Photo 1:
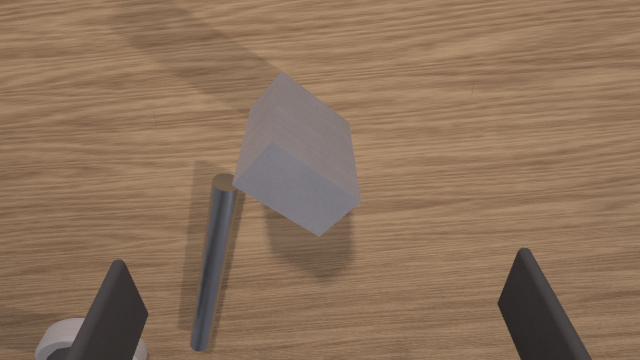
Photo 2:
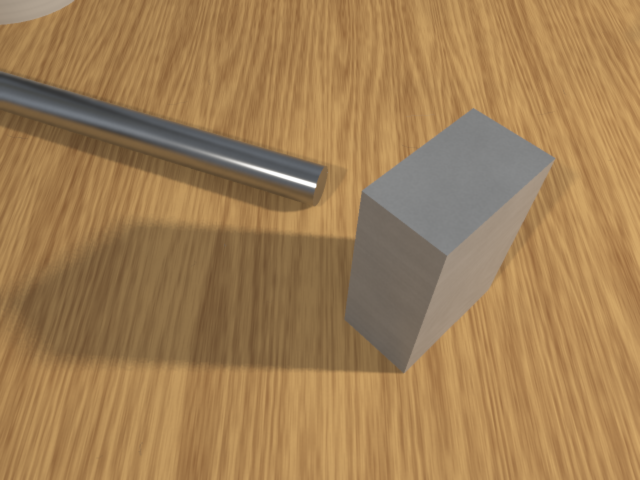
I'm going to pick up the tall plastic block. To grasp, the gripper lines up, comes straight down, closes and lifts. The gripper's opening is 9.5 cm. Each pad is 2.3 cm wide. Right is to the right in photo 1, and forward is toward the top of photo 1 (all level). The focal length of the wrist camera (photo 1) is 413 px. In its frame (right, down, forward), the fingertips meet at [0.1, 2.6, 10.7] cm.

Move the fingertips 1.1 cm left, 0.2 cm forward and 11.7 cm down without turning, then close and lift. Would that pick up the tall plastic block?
No
